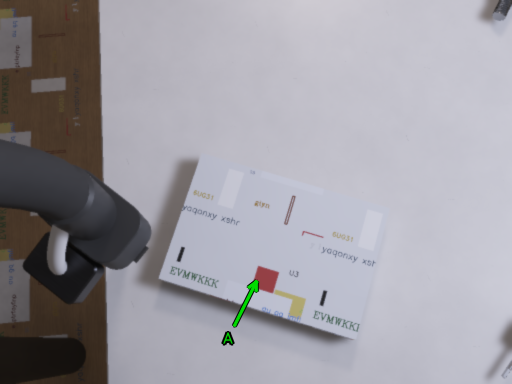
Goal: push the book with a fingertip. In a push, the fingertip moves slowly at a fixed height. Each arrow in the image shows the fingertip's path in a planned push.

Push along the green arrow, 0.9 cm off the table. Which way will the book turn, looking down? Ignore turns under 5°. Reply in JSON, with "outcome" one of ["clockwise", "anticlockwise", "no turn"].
{"outcome": "no turn"}
